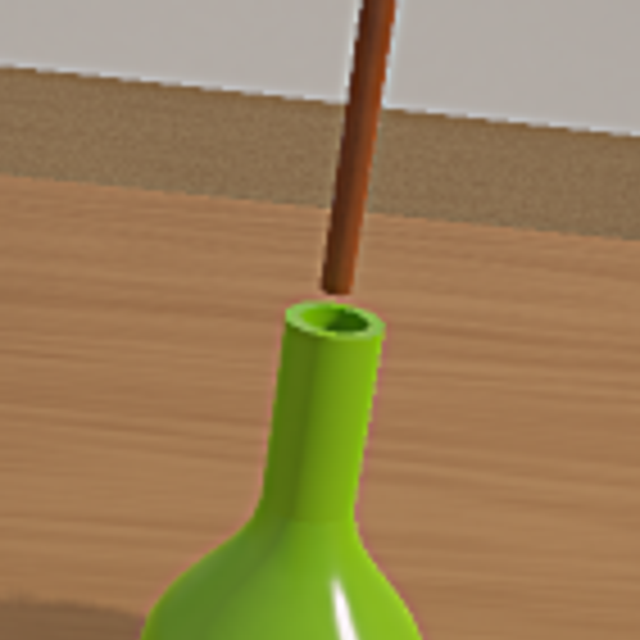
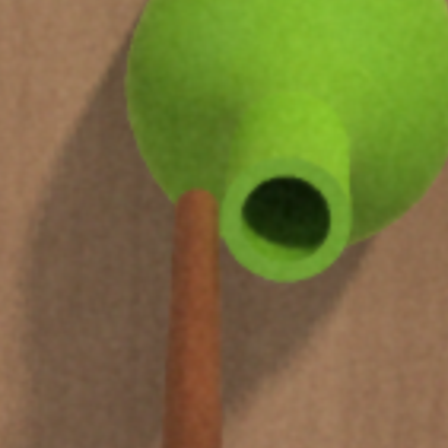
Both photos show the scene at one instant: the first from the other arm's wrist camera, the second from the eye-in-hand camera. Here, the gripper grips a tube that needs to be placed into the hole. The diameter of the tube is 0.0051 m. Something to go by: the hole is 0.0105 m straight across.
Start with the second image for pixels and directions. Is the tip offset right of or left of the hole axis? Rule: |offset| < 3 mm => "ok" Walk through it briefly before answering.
Tip at x=197, y=209, hole at x=285, y=219
Gap along the axis ≈ 1.2 mm
Pushed straight in, it lands at x=197, y=206
Its miss has a component of 88.8 px left
Scale that way ≈ 8.63 px/mm
Offset = 88.8 / 8.63 = 10.3 mm
Answer: Left

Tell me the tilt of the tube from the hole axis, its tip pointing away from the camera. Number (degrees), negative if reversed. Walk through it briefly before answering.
If it were straight, the tube would be seen about 18° from end-on
It's seen about 18° from end-on
Its back end leans 18 - 18 = 0°
Answer: 0

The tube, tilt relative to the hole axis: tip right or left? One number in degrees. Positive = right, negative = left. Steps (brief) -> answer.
Tip at x=197, y=209
50 mm back along its center line: x=193, y=382
If it were straight, that would be at x=162, y=376
The difference has a component of 31.4 px right
At about 11.02 px/mm, that's 31.4 / 11.02 = 2.8 mm
Its back end leans asin(2.8 / 50) = 3° that way, so its tip points left
Answer: -3
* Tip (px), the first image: x=335, y=289
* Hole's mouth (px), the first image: x=335, y=319
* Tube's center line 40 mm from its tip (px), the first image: x=374, y=31
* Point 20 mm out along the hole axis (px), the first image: x=354, y=190
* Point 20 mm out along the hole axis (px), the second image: x=282, y=277
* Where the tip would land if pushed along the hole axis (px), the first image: x=334, y=297
